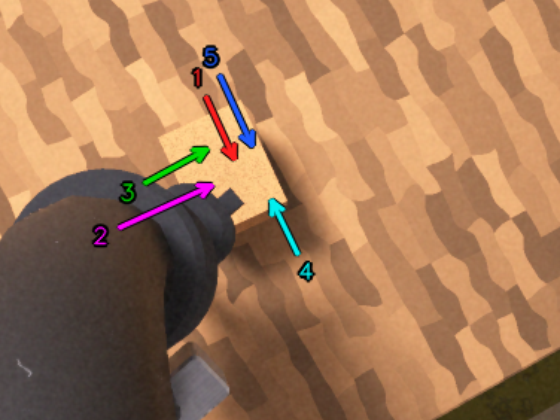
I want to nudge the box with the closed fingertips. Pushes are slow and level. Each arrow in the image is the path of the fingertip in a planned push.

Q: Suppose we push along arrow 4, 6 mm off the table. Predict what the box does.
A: It slides, and turns counterclockwise by about 20° (seen from above).
